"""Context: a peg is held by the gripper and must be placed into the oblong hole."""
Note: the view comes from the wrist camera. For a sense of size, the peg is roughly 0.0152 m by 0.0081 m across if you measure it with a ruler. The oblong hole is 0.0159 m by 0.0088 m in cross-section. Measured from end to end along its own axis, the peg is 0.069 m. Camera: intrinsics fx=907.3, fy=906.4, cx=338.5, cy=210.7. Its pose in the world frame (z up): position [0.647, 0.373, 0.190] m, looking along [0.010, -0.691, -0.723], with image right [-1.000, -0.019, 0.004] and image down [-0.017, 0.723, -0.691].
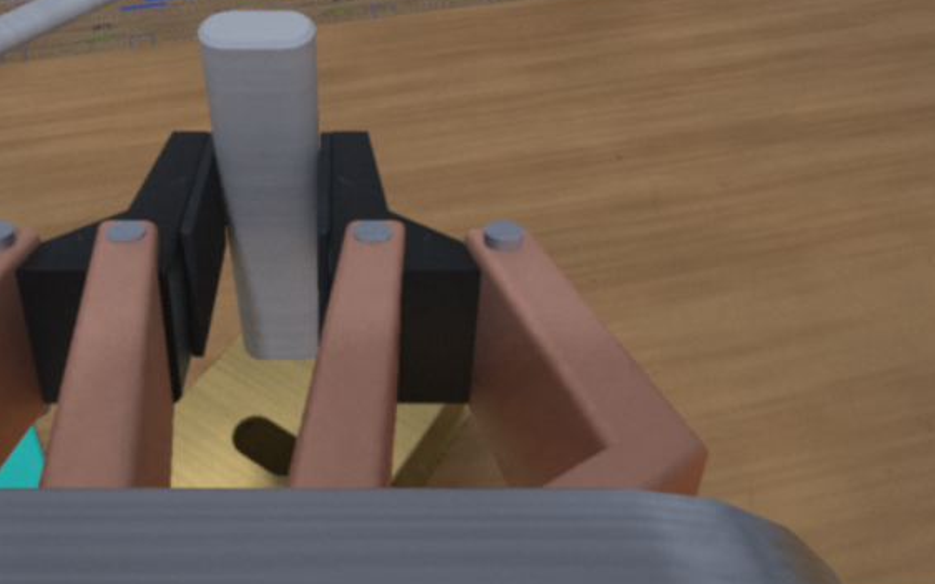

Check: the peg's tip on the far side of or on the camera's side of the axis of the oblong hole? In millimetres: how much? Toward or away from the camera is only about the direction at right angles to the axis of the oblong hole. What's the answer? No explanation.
far side, 6.2 mm
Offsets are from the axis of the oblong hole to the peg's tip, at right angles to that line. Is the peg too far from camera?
Yes
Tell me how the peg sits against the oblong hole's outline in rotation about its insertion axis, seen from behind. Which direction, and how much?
Counterclockwise, 35 degrees
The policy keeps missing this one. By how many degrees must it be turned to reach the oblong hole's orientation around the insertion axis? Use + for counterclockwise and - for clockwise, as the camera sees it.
-35°
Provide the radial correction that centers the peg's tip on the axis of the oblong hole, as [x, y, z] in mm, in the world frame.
[3.7, 6.8, 0.0]
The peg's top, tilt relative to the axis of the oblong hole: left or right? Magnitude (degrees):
left, 1 deg
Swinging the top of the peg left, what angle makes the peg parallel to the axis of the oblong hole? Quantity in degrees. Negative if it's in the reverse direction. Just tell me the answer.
-1
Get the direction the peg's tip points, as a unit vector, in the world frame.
[-0.02, 0.01, -1.00]
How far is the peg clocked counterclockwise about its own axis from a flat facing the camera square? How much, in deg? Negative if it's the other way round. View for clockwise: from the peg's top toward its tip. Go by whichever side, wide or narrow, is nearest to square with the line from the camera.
-7
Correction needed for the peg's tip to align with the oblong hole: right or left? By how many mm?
left, 4.7 mm
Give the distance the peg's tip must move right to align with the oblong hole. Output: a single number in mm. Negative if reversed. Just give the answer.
-4.7
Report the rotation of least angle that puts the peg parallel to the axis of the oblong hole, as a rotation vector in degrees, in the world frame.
[0, -1, 0]
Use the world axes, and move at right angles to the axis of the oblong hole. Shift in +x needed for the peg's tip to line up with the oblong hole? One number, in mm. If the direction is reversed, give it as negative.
3.7
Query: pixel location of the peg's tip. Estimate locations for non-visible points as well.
[285, 344]
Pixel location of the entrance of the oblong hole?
[269, 445]
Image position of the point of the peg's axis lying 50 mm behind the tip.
[266, 138]
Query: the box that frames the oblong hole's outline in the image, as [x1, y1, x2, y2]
[232, 416, 305, 475]
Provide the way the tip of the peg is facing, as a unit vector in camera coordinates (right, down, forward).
[0.01, 0.70, 0.72]
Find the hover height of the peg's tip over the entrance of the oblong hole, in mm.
24.6 mm
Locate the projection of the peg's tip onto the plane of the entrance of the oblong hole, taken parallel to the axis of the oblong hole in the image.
[289, 415]
